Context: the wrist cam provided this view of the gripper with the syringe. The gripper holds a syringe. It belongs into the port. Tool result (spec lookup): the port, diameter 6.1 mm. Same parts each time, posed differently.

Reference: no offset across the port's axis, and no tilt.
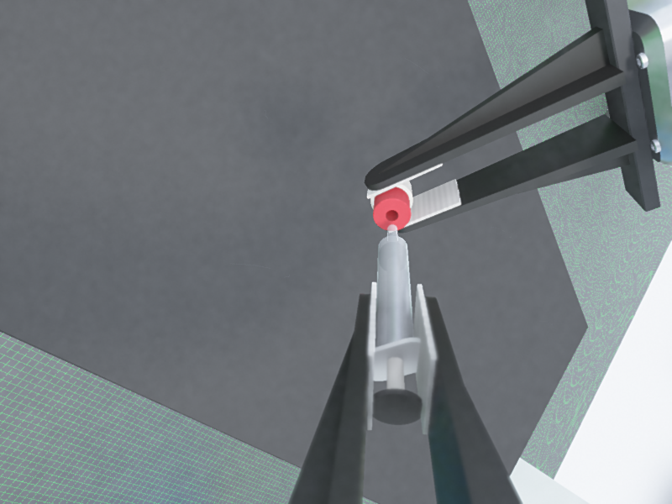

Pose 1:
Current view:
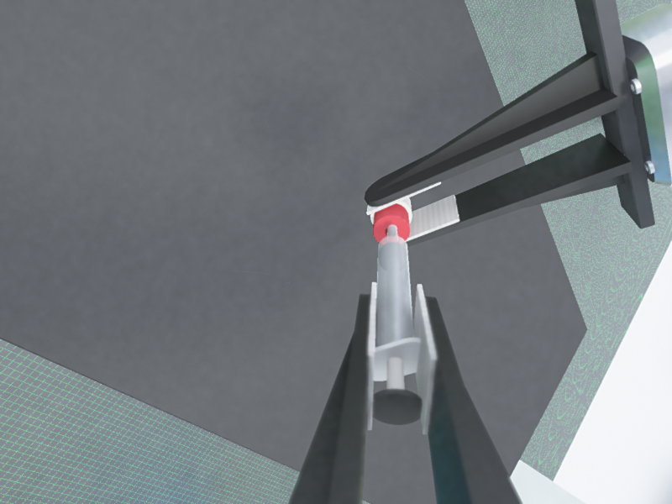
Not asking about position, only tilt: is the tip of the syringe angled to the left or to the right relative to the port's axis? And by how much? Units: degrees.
0°

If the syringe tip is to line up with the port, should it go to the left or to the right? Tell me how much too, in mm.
0 mm

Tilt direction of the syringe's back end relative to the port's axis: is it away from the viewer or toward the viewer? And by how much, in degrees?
0°
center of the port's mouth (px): (391, 231)
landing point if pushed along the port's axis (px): (392, 217)

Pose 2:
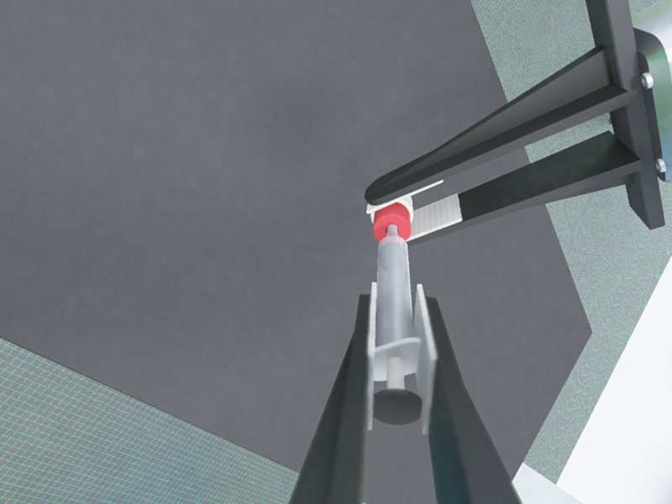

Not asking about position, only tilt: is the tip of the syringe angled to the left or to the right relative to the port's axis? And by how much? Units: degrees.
1° left

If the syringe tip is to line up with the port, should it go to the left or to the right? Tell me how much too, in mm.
0 mm

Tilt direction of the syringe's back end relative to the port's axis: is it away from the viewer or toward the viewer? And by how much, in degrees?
0°
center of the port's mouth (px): (391, 231)
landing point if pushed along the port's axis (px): (392, 222)

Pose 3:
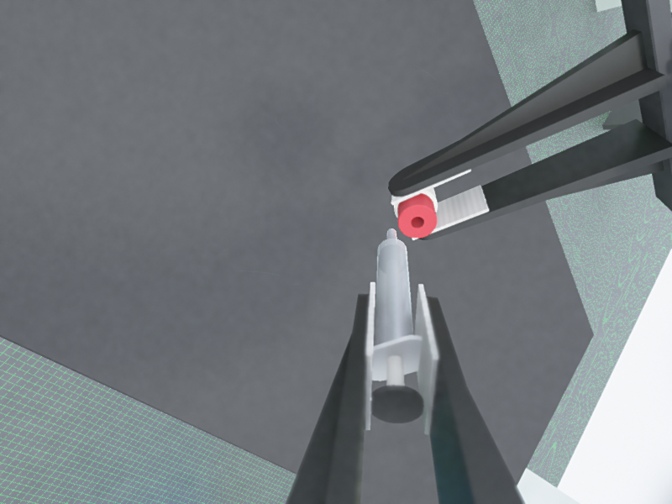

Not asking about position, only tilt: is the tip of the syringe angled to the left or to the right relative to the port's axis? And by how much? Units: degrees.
0°

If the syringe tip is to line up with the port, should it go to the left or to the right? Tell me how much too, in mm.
12 mm right

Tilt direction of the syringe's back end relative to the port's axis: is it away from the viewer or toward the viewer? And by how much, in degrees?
1° toward
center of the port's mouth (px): (417, 222)
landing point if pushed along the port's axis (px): (391, 224)
